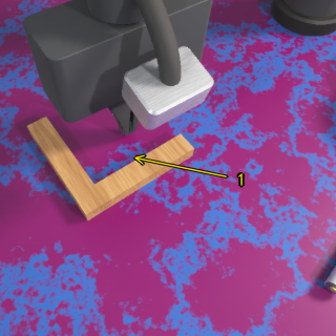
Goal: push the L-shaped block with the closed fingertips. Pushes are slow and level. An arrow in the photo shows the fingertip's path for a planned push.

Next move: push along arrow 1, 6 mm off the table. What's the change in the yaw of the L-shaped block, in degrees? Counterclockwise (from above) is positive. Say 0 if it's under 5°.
18

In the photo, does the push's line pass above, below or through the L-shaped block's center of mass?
Above it

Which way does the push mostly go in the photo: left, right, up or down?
left
